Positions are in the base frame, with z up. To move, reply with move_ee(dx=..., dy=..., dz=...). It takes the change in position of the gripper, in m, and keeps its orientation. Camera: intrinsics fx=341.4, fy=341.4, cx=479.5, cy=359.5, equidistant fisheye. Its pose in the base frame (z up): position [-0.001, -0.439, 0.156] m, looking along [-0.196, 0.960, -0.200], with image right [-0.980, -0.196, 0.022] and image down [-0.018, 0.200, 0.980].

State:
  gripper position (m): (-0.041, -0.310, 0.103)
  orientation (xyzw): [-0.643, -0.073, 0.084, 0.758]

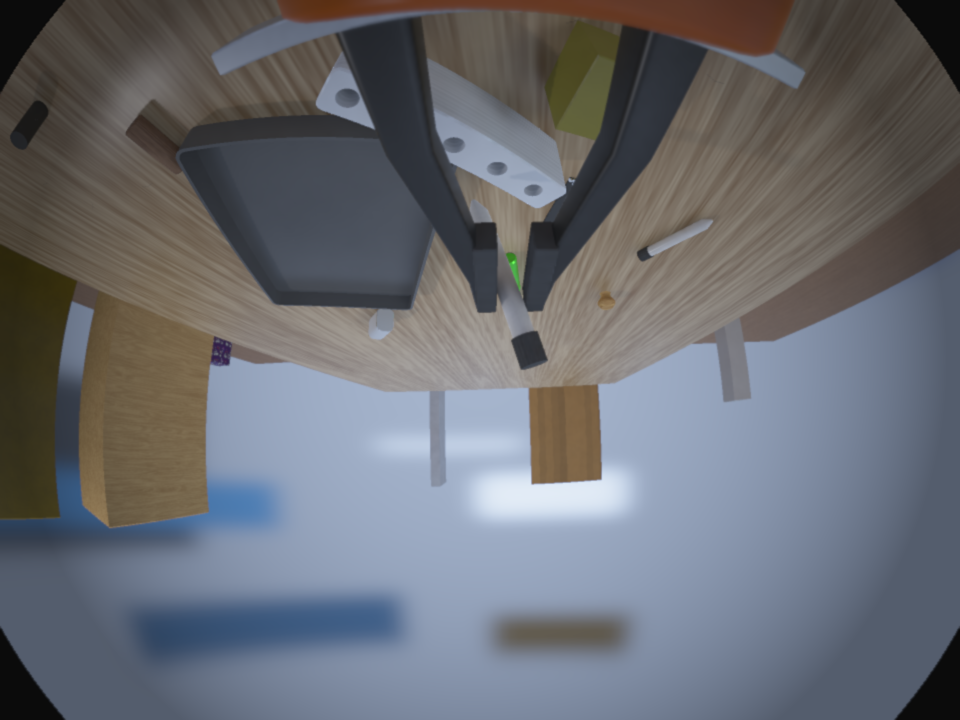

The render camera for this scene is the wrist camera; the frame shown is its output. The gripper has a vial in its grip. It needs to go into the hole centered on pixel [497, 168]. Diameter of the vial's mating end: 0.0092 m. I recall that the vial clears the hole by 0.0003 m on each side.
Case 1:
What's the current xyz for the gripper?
(-0.041, -0.310, 0.103)
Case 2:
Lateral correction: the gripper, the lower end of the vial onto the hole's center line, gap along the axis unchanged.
move_ee(dx=-0.010, dy=-0.011, dz=0.000)
